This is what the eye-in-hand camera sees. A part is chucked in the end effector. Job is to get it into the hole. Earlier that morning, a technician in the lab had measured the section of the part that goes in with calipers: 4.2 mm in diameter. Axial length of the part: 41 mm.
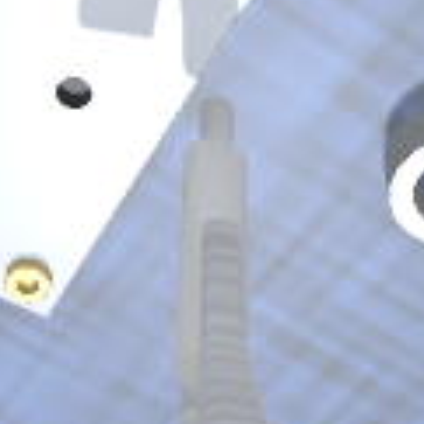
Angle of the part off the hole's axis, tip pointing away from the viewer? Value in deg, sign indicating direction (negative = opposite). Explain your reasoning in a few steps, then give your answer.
Tip at (216, 108)
10 mm back along its center line: (215, 163)
If it were straight, that would be at (216, 151)
The difference has a component of 12.8 px away from the viewer
At about 6.93 px/mm, that's 12.8 / 6.93 = 1.8 mm
Its rear end leans asin(1.8 / 10) = 10° that way, so its tip points toward the viewer
Final answer: -10
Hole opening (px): (74, 93)
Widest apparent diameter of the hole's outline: 37 px
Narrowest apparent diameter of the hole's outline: 32 px
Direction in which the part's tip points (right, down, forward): [0.02, -0.60, 0.80]
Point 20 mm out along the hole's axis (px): (59, 180)
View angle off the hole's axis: 31 degrees
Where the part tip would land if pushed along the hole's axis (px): (216, 99)
